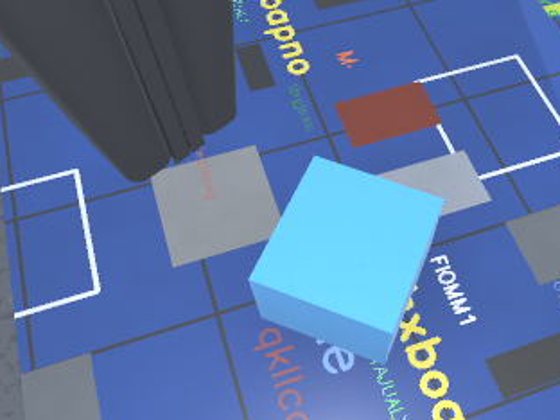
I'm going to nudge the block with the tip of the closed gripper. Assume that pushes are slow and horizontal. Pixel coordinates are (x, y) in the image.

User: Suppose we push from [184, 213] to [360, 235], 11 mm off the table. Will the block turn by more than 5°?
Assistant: Yes
